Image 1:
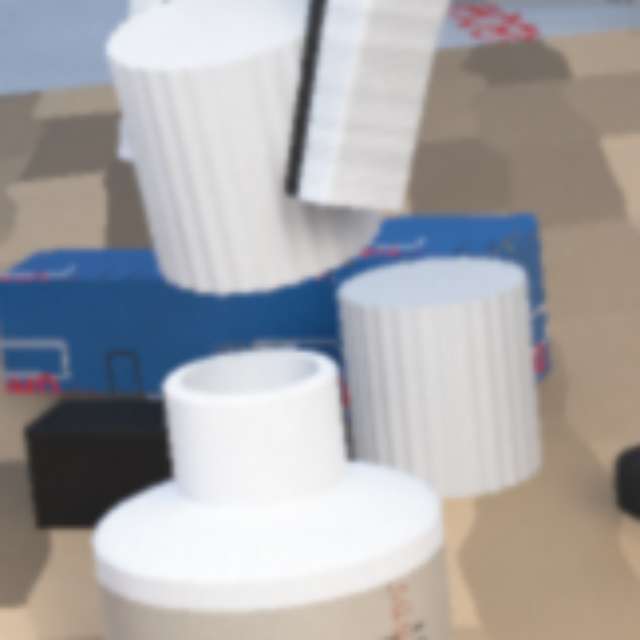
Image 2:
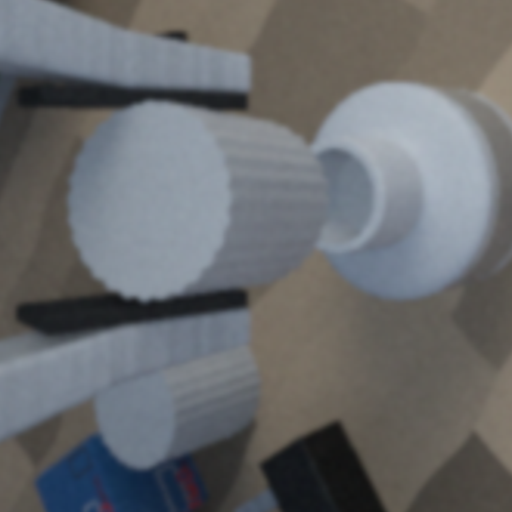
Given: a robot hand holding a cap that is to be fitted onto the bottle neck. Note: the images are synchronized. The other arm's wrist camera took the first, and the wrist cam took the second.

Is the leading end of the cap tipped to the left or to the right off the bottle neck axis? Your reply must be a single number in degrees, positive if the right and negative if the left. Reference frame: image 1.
6
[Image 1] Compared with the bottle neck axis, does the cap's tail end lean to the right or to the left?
Left
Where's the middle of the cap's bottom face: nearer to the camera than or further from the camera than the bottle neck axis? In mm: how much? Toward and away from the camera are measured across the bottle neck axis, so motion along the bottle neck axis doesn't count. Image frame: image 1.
Further, 2.6 mm
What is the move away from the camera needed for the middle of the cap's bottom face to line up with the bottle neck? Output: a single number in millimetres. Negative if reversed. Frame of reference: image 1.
-2.6
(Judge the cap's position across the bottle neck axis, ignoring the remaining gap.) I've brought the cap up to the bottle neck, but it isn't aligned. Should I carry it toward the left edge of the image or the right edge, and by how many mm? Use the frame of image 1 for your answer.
The left edge, 3.5 mm
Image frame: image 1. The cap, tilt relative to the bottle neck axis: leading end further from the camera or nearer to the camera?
Further
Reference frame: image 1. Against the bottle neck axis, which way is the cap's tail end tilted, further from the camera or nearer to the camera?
Nearer
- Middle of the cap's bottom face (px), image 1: (269, 242)
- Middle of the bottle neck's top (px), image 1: (250, 373)
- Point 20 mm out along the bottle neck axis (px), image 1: (229, 184)
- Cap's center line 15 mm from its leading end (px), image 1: (239, 108)
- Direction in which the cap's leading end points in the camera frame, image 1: [0.21, 0.87, 0.44]
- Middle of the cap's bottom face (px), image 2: (255, 202)
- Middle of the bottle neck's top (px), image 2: (334, 196)
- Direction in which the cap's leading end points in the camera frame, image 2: [0.38, 0.08, 0.92]
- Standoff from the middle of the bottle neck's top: 12.9 mm
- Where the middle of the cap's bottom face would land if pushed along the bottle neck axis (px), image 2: (311, 197)
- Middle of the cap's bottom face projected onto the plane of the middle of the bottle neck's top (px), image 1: (282, 363)
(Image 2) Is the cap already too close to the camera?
No
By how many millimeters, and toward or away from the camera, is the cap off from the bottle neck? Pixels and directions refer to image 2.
4.4 mm away from the camera.
